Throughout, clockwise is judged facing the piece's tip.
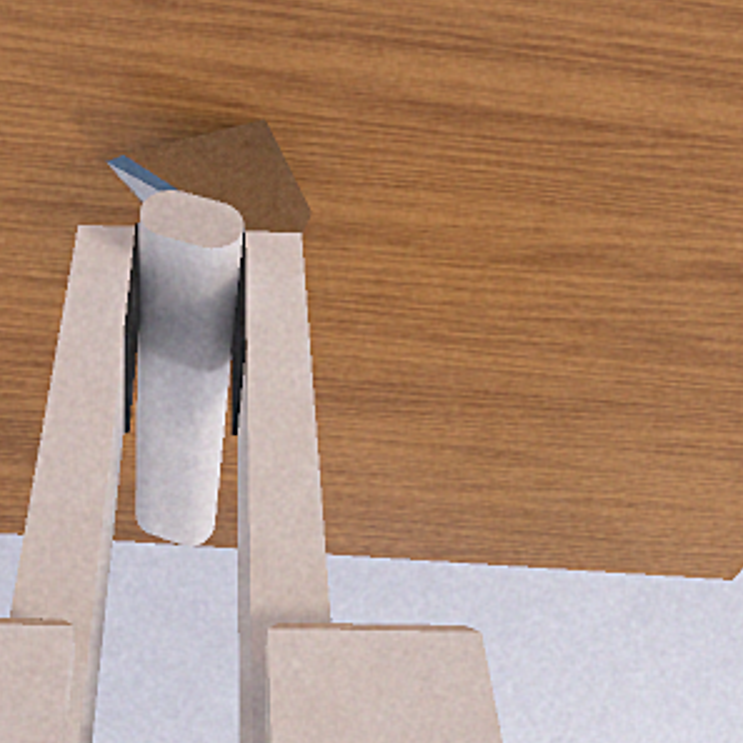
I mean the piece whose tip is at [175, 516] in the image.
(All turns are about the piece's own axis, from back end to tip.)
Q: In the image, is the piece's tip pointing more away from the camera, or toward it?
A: Away

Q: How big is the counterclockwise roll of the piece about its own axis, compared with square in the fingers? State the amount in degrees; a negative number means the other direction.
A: 17.8
